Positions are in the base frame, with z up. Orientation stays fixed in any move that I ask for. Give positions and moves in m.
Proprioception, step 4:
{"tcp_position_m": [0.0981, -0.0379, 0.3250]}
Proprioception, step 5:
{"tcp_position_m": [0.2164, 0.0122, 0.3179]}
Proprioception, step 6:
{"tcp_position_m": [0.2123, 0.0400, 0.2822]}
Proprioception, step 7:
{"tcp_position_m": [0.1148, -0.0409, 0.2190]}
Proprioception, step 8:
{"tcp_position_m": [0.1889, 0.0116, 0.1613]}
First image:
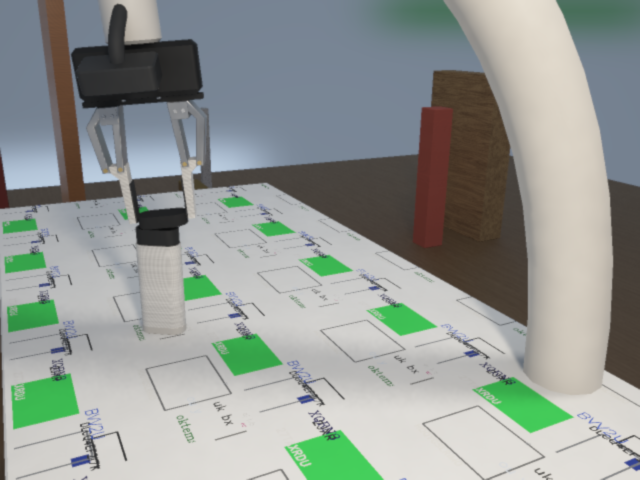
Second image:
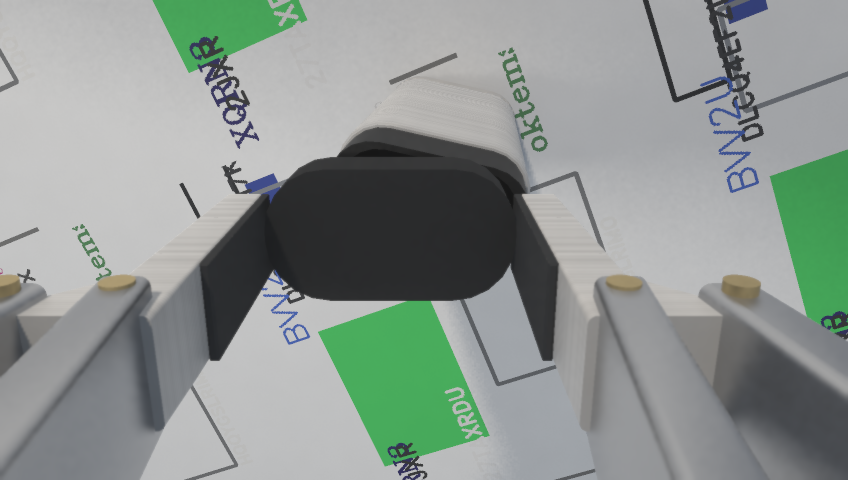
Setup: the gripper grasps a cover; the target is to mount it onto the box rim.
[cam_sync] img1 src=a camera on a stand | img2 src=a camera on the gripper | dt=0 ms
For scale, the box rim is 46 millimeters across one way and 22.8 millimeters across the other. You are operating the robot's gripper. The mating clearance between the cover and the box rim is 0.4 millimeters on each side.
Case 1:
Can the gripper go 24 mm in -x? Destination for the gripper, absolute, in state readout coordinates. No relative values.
[0.1649, 0.0116, 0.1613]
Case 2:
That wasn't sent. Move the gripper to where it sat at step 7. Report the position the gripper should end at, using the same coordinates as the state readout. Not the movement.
[0.1148, -0.0409, 0.2190]
